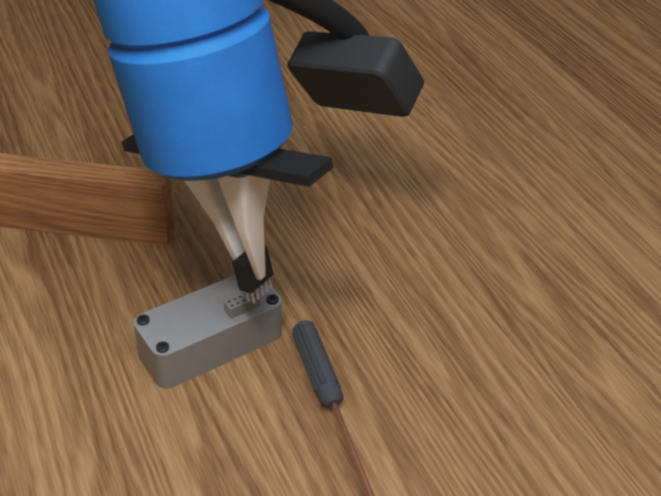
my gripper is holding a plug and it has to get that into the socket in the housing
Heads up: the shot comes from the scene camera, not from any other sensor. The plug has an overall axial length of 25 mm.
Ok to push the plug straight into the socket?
No. Swing the plug's top 11 degrees right and 11 degrees to the near side, pivoting on its tip. Turn it 21 degrees clockwise, as seen from its top. Shift the plug 0.95 cm left and 1.63 cm to the far side. Then slide it straight in.
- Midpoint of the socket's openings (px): [241, 298]
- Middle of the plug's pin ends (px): [260, 294]
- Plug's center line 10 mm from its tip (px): [255, 278]
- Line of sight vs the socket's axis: 45 degrees
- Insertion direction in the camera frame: [-0.03, 0.75, 0.67]
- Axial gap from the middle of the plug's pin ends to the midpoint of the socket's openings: 1.85 cm
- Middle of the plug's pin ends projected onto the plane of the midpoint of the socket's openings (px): [260, 319]
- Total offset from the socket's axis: 1.88 cm
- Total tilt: 16 degrees
